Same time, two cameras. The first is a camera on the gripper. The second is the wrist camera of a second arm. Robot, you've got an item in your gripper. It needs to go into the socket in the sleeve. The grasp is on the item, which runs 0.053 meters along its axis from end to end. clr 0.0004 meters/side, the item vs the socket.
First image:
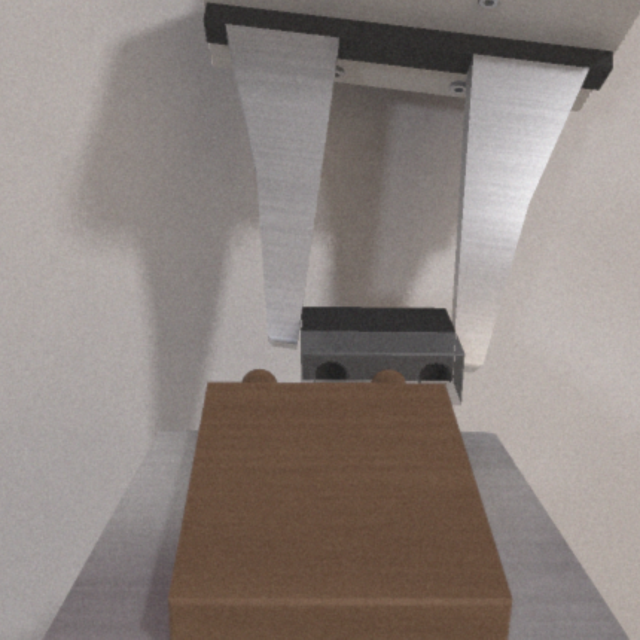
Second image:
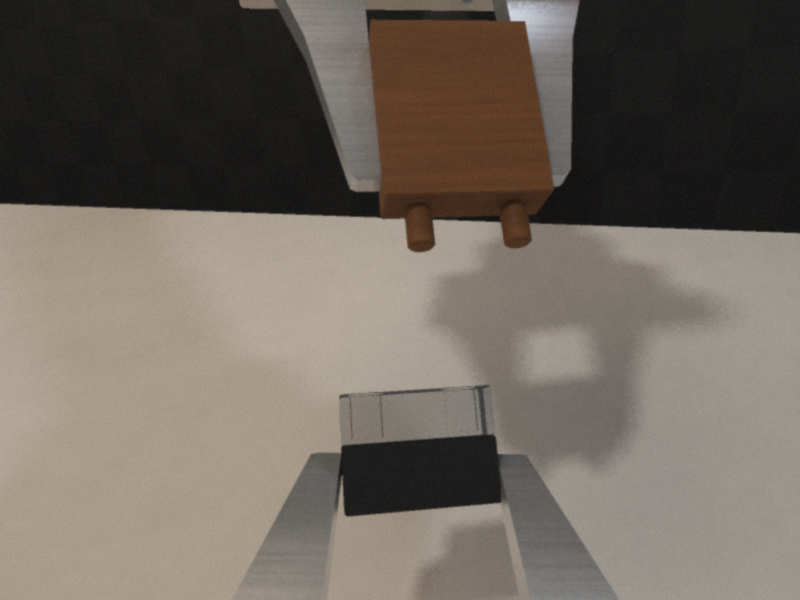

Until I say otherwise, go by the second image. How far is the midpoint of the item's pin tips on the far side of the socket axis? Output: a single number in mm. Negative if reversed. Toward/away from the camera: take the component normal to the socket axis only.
-11.1
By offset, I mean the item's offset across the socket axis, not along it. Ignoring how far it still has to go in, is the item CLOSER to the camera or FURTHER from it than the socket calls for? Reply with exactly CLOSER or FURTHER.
CLOSER
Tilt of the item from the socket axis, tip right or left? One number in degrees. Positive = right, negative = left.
+1
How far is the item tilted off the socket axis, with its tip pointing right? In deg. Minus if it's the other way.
+1
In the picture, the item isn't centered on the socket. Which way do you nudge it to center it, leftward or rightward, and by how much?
Leftward, 15.1 mm
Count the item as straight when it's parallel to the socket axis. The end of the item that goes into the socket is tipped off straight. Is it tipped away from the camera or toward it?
toward
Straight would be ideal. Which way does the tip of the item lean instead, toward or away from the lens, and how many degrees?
Toward the lens, 3°
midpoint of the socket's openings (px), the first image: [382, 379]
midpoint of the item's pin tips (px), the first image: [323, 383]
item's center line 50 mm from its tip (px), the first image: [338, 627]
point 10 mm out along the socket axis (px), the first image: [387, 404]
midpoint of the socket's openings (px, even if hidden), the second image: [412, 391]
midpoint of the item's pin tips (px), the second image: [470, 246]
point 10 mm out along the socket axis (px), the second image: [409, 346]
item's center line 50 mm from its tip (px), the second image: [445, 46]
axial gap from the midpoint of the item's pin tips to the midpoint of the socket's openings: 28.3 mm
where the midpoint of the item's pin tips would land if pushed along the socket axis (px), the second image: [484, 382]
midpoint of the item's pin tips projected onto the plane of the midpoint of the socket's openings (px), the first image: [319, 314]
